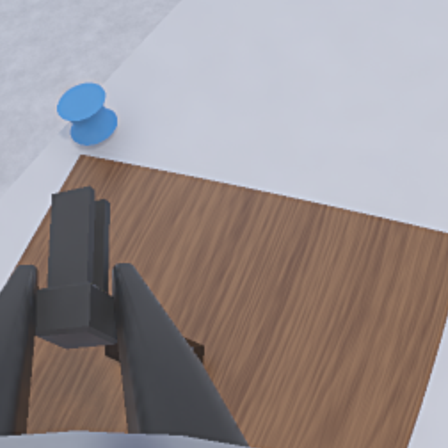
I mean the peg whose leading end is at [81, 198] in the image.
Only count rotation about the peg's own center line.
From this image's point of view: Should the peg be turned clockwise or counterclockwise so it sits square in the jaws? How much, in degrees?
Clockwise, 29.4°

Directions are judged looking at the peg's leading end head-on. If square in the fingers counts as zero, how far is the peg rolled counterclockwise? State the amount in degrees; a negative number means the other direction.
-29.4

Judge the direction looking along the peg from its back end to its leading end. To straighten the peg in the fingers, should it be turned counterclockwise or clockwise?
Clockwise
